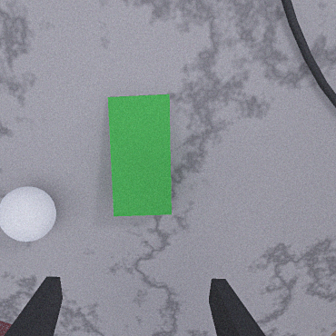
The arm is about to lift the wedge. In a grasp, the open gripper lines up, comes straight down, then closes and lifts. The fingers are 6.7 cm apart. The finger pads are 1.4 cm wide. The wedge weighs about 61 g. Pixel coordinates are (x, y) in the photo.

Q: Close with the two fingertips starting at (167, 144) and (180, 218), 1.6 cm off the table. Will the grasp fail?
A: Yes.
